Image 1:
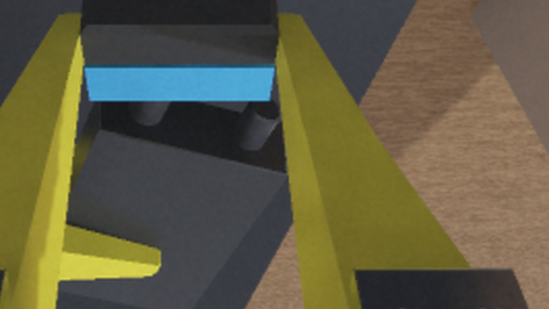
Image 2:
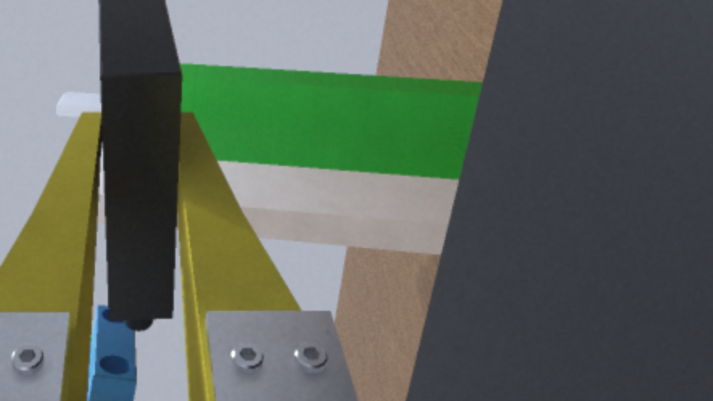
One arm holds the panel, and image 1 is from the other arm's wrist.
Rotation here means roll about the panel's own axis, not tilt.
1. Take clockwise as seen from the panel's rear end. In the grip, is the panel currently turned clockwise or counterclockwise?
counterclockwise
